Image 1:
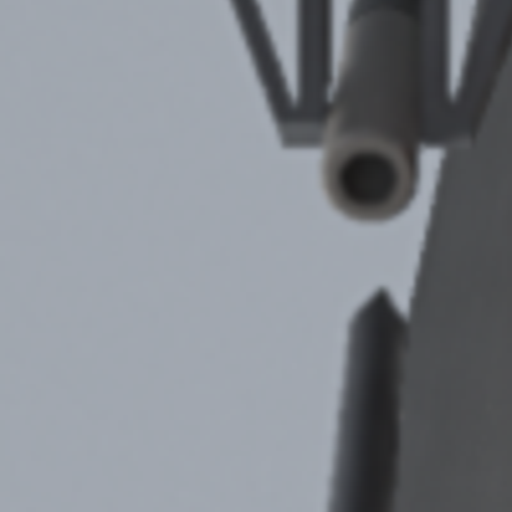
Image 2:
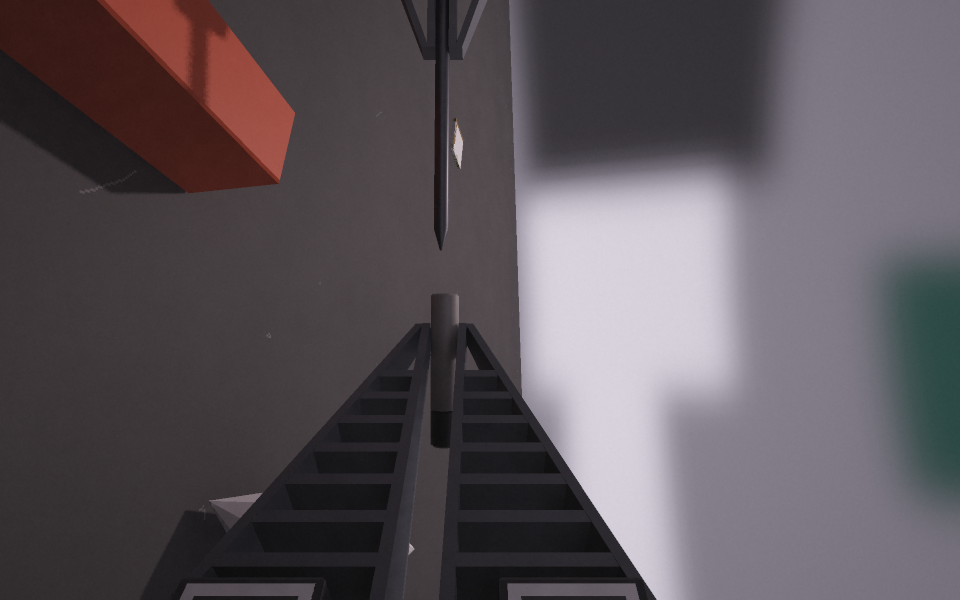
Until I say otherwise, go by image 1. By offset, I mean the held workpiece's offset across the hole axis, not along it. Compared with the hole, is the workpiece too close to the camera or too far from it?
Too far
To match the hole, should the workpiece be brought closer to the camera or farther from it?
Closer
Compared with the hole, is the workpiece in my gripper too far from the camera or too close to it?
It's too far from the camera.
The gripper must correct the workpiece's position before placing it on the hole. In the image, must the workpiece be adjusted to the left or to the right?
To the left
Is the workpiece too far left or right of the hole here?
right
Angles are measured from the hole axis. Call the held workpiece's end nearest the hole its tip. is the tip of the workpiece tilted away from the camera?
no
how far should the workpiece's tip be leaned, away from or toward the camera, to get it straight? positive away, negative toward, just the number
+3°
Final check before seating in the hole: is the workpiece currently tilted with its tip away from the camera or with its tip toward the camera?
It is tilted with its tip 3° toward the camera.
